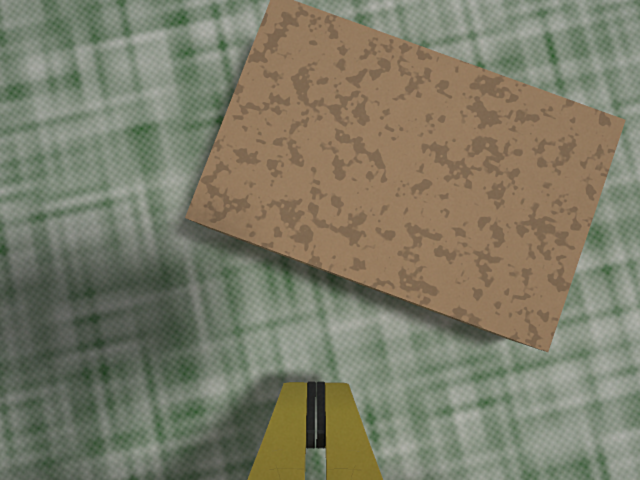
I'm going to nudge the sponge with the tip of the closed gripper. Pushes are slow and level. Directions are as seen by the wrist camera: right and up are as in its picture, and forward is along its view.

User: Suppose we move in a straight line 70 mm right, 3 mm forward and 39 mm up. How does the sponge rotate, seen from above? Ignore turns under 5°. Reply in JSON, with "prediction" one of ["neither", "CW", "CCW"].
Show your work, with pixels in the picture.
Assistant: The push goes from [316, 389] to [579, 238].
In the picture, it goes mostly right.
The center of mass is at [398, 178]. Projected to the push's height, it's at [401, 174].
The push's line passes below the center of mass.
Pushing right, below the center of mass, turns it counterclockwise.
Answer: {"prediction": "CCW"}
